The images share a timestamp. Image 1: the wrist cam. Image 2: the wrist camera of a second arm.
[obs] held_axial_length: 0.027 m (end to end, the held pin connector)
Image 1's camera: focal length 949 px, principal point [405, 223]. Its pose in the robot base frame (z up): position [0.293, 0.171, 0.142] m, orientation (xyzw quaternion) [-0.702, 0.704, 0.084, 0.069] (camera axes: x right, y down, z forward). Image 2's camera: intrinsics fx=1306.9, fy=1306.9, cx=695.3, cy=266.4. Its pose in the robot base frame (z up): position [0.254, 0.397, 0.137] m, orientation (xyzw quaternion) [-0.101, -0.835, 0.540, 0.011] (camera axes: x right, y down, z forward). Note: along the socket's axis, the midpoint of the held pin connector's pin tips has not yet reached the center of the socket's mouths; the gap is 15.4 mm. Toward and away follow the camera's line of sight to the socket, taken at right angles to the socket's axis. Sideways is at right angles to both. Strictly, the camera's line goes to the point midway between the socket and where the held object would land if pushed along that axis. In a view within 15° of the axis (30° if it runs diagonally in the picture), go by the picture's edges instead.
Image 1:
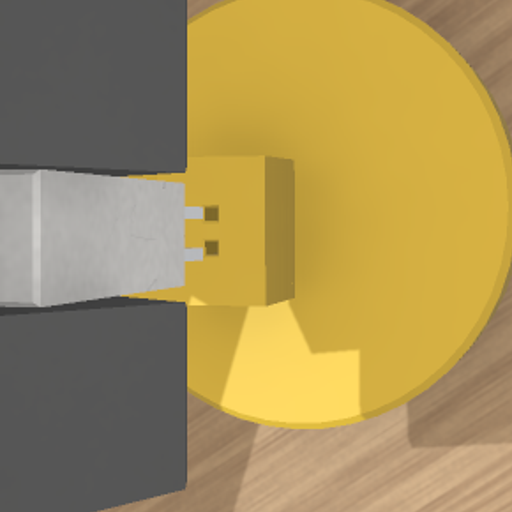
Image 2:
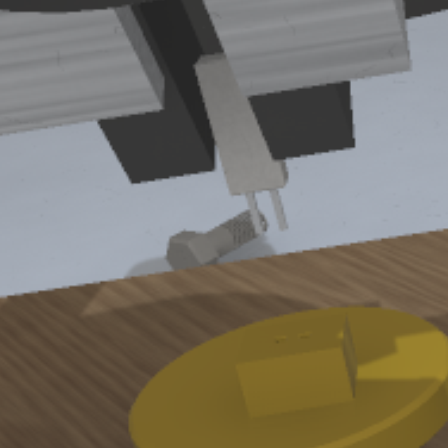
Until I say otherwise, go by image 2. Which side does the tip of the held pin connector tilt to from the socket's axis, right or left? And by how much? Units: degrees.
right, 1°
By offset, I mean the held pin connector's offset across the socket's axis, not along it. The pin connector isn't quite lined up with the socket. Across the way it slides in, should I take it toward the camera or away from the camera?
toward
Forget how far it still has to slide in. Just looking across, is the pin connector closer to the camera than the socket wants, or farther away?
farther away
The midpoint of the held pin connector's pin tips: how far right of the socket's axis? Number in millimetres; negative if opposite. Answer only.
0.8
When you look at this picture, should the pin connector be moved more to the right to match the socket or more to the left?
left
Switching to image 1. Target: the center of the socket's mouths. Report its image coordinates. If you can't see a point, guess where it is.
[210, 231]
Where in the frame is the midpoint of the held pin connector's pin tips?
[196, 233]
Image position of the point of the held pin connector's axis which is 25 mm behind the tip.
[24, 237]
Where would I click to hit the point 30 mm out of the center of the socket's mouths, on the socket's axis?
[38, 242]
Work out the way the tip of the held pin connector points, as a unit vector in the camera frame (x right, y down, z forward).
[0.20, 0.00, 0.98]
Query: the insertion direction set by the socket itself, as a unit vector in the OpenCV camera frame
[0.22, -0.02, 0.98]
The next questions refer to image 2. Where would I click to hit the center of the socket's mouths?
[292, 337]
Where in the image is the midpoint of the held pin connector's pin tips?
[272, 231]
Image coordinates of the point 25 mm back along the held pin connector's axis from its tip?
[229, 70]
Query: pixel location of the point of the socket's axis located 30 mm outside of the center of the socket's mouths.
[246, 151]
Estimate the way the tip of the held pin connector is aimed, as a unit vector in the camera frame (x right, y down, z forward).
[0.11, 0.91, 0.40]
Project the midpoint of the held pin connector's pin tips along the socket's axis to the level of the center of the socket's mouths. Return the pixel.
[294, 321]
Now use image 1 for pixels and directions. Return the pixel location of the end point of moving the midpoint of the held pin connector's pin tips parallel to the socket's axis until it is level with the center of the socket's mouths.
[261, 228]
